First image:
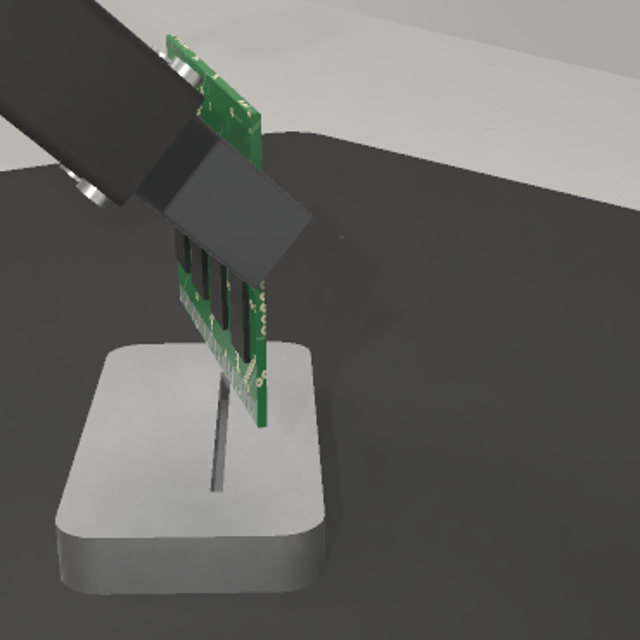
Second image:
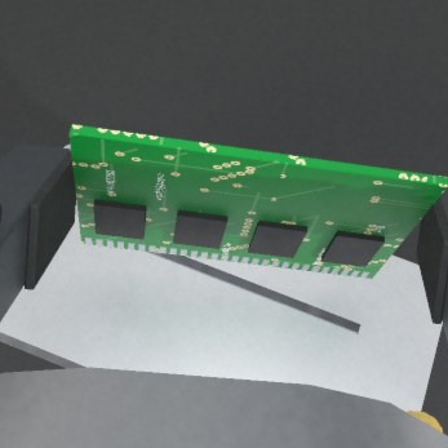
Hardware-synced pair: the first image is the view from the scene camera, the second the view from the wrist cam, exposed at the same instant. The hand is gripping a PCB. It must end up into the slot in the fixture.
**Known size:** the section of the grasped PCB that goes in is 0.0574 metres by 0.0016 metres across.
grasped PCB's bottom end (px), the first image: (219, 358)
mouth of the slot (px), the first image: (221, 425)
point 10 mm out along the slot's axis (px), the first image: (220, 373)
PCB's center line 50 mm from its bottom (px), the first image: (208, 70)
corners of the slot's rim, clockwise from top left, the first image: (220, 372), (231, 372), (222, 490), (210, 491)
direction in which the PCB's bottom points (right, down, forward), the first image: [0.03, 0.87, 0.50]
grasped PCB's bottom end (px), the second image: (230, 257)
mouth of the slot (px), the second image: (229, 278)
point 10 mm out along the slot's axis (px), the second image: (230, 262)
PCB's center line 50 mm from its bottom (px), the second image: (265, 155)
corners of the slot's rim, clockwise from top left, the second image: (107, 226), (358, 323), (355, 333), (102, 234)
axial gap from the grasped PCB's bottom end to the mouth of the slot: 1.29 cm
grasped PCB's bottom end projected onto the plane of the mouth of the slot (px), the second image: (229, 278)
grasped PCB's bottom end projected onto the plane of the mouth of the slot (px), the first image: (221, 425)
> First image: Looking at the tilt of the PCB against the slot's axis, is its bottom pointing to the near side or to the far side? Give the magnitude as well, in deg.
far side, 5 deg
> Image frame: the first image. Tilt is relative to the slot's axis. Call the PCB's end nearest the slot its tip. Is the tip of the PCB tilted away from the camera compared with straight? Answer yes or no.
yes
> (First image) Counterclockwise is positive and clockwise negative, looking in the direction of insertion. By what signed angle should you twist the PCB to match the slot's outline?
-16°
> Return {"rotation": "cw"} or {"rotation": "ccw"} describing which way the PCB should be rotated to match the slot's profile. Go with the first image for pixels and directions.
{"rotation": "cw"}
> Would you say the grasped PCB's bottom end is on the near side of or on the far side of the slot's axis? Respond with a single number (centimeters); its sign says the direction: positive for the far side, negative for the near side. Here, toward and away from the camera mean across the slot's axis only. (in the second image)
0.00
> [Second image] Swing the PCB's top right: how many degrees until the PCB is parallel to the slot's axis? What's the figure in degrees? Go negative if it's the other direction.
-5
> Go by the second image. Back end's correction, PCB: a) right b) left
b
